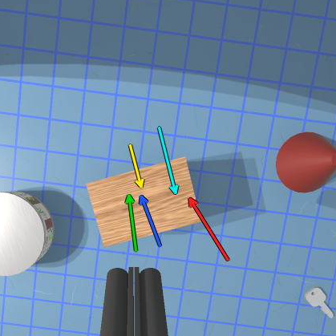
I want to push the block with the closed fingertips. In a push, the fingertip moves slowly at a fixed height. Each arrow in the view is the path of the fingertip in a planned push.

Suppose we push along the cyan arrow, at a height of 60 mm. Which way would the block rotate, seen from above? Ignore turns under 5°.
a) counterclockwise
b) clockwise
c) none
b

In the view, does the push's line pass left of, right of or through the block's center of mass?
Right of it

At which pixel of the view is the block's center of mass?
[142, 200]

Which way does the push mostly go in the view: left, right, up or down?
down
